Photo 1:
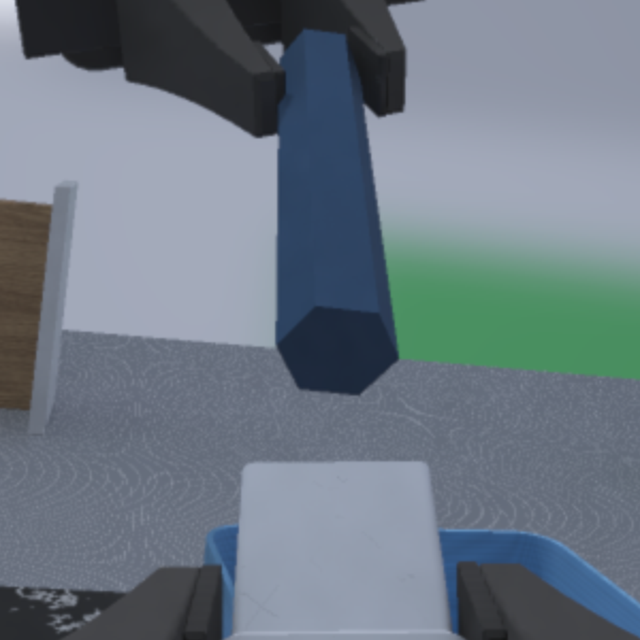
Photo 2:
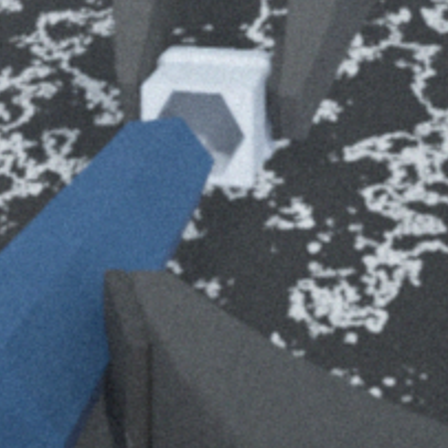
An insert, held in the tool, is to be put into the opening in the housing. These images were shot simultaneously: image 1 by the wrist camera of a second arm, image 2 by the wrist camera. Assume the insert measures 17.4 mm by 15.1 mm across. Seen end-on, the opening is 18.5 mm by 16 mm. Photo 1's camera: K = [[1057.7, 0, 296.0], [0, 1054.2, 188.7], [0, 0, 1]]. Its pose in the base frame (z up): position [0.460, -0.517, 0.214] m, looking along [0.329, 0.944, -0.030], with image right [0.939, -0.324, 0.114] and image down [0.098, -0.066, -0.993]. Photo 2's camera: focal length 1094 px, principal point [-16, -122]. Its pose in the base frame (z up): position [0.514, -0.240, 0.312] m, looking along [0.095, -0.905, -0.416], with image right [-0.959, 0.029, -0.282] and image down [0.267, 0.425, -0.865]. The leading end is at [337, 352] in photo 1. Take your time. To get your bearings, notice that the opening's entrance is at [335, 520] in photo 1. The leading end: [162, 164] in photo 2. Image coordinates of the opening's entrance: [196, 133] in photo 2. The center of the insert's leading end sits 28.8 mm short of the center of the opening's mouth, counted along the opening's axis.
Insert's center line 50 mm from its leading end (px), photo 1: [325, 170]
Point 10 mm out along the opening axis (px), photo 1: [333, 458]
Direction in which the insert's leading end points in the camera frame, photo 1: [0.01, 0.52, -0.85]
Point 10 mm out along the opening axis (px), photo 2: [188, 146]
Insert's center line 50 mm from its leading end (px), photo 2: [92, 263]
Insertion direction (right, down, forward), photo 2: [0.34, -0.02, 0.94]
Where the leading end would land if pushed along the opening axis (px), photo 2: [190, 123]
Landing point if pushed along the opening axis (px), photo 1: [345, 509]

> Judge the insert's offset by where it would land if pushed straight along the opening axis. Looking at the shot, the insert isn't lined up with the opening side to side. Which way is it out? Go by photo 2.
Left

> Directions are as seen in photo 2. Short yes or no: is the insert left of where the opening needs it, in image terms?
Yes

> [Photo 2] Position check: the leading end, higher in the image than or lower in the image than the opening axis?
Higher

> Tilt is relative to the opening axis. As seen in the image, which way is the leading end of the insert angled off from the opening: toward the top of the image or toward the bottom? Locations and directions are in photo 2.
bottom

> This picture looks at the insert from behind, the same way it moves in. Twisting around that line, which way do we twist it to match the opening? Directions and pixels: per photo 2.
Clockwise.

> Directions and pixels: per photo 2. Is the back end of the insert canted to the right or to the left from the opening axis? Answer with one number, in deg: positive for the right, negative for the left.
+1

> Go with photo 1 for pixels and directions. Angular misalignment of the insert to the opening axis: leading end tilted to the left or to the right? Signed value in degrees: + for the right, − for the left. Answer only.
+1

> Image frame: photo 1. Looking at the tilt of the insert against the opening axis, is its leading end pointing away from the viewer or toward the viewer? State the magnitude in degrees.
Away, 2°
